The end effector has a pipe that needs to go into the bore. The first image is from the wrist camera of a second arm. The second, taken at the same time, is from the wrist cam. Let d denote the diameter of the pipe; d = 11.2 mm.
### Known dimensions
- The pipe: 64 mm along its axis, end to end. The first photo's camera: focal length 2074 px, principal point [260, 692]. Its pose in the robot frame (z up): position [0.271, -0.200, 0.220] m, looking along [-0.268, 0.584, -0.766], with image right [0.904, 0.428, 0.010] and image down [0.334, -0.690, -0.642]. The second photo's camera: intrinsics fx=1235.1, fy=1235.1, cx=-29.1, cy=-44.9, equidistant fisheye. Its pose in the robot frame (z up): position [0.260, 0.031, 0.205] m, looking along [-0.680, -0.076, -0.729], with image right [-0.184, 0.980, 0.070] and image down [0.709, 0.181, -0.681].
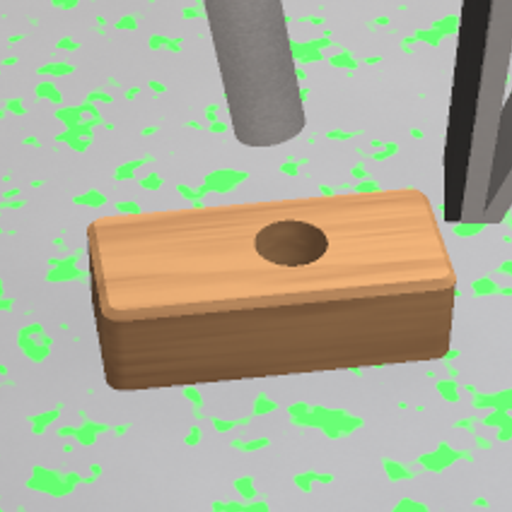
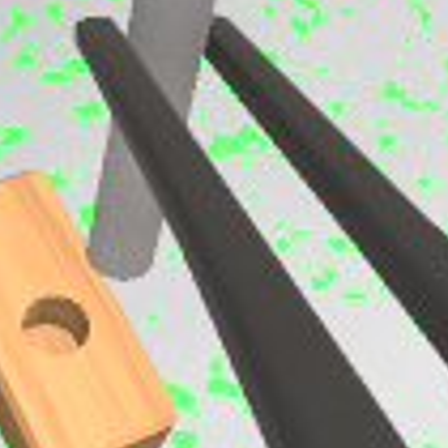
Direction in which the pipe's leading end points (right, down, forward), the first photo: [0.19, 0.67, 0.72]
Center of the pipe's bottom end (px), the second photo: [119, 254]
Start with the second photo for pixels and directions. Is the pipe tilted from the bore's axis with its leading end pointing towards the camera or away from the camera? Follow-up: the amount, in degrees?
Towards, 11 degrees
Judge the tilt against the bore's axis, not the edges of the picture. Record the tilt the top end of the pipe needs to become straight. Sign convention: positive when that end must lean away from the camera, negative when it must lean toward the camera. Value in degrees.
-11°
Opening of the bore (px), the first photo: [291, 243]
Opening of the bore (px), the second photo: [55, 325]
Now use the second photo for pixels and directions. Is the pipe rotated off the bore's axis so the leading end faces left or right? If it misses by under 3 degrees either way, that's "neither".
Right
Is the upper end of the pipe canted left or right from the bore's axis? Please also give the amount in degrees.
Left, 4 degrees
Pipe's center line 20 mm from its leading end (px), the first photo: [244, 10]
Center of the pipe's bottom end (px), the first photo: [270, 126]
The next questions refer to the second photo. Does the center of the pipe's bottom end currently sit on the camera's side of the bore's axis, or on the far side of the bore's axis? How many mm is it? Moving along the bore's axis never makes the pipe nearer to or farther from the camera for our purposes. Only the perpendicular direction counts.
Far side, 8 mm
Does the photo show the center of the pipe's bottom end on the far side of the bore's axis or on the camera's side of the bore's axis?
Far side
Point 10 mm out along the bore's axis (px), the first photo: [292, 190]
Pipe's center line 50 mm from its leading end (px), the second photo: [171, 13]
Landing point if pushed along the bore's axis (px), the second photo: [105, 295]
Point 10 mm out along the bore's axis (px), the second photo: [63, 298]
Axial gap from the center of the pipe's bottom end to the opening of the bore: 15 mm
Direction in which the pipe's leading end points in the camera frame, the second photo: [-0.07, 0.82, 0.57]
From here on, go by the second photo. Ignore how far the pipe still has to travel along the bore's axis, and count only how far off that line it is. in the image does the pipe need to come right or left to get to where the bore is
left
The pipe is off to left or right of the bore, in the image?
Right
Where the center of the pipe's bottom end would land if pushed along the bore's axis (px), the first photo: [268, 203]
